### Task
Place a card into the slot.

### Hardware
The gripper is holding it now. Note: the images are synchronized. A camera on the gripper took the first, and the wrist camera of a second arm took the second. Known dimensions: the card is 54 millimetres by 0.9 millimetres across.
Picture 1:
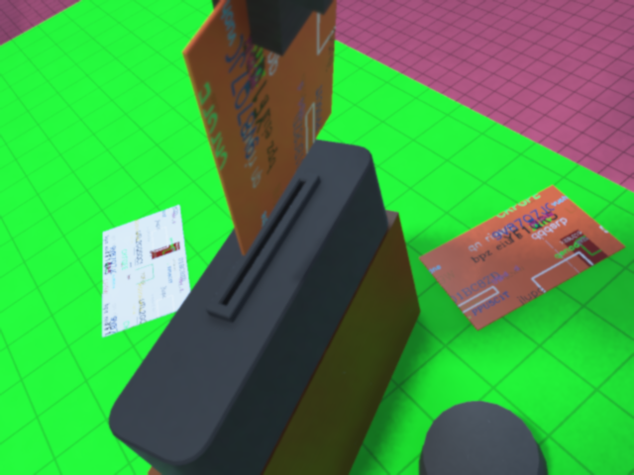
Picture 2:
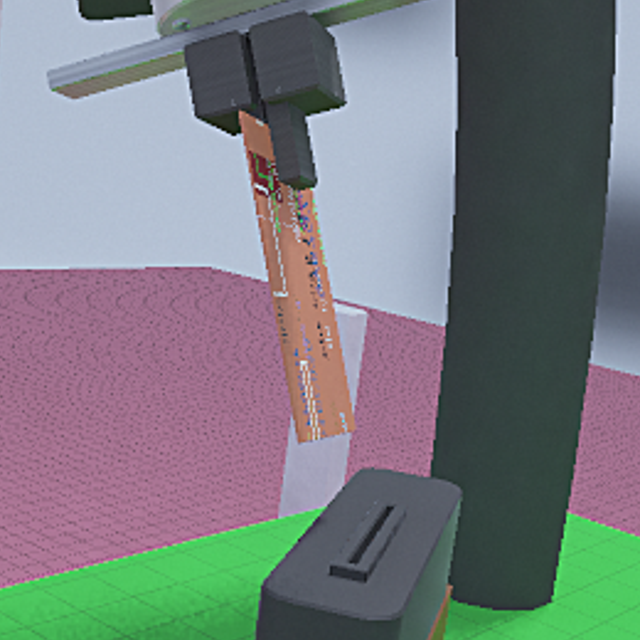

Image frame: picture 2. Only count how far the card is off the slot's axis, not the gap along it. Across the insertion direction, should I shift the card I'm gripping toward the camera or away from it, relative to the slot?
I should shift it away from the camera.
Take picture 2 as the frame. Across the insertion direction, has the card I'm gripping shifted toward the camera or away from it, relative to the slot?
It has shifted toward the camera.
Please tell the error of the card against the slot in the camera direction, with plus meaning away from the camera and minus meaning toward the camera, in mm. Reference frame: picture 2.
-2.3 mm
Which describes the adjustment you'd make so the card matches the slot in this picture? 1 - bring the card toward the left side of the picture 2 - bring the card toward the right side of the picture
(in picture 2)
2
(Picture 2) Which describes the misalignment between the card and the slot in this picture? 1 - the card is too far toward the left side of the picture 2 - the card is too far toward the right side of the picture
1
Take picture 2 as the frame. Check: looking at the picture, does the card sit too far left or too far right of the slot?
Too far left
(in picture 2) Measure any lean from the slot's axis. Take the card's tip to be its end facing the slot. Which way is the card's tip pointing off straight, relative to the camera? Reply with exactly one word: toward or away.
toward
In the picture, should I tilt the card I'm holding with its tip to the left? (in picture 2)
Yes
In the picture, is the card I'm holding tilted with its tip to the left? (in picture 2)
No
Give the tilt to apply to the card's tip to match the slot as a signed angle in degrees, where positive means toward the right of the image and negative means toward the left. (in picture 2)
-18.4°
